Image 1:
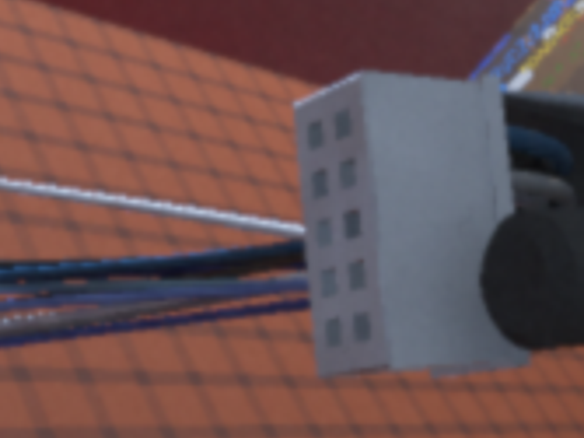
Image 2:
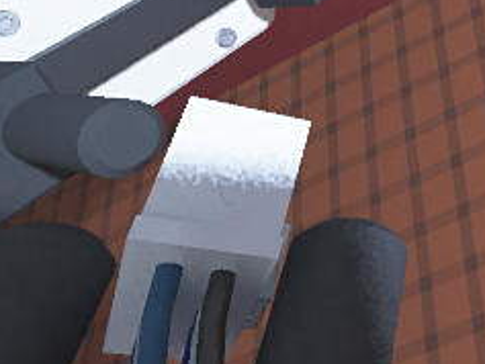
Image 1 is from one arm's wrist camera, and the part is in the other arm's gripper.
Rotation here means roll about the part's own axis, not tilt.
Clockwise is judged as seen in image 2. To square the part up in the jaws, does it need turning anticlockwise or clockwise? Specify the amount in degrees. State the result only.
24° anticlockwise
